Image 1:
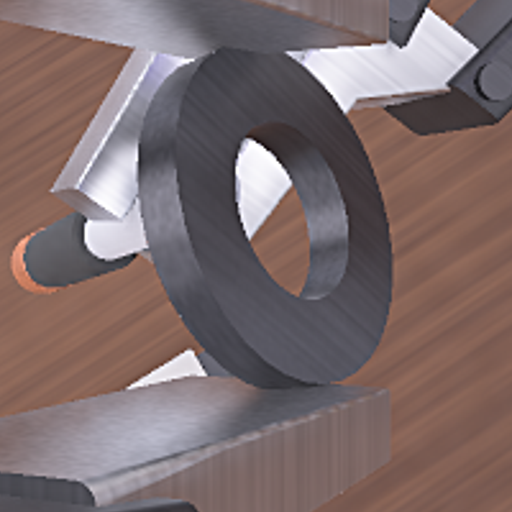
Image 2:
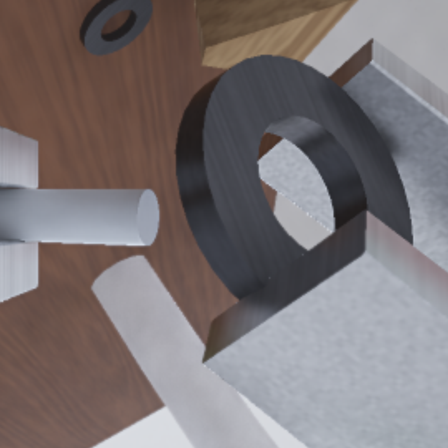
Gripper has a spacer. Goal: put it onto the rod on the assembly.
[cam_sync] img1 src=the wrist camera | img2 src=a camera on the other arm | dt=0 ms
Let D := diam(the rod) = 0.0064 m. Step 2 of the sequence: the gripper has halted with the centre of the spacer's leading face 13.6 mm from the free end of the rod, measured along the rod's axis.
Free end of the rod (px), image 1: [210, 190]
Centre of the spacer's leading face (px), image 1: [255, 222]
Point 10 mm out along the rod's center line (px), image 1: [245, 175]
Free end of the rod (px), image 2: [148, 217]
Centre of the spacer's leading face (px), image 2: [282, 199]
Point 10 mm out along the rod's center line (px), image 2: [237, 219]
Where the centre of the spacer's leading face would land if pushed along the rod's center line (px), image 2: [162, 198]
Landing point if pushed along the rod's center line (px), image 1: [206, 238]

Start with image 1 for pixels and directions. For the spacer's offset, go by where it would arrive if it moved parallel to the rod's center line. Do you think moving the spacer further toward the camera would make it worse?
Yes

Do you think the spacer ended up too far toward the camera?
Yes

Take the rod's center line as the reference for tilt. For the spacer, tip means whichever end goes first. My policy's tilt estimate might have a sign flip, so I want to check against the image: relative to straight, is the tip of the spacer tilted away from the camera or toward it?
The tip is tilted toward the camera.
